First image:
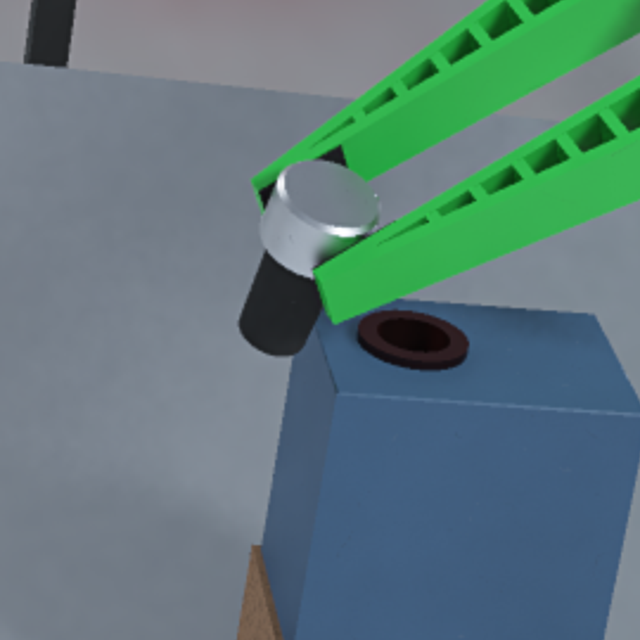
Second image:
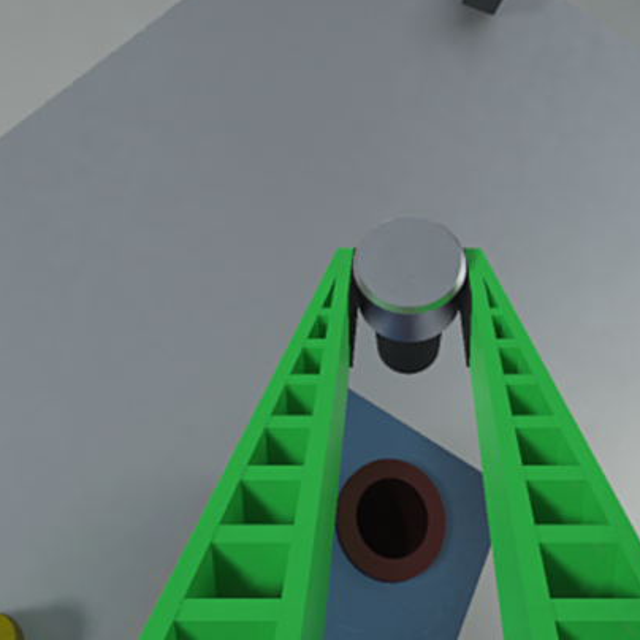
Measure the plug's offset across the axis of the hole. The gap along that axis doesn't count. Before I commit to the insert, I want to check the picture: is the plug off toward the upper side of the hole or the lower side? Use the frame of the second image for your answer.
It's off toward the upper side in the picture.
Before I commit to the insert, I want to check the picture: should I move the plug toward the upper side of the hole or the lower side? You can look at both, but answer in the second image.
Move it toward the lower side in the picture.
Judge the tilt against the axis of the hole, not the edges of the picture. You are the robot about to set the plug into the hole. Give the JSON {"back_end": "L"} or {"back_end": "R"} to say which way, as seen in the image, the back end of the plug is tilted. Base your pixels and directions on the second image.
{"back_end": "L"}
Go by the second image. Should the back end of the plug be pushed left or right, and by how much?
Right, 19°
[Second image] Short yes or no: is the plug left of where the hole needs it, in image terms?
No
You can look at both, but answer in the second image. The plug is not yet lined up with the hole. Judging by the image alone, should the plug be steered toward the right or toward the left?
Toward the left
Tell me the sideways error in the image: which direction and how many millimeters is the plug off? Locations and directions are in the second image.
Right, 2 mm
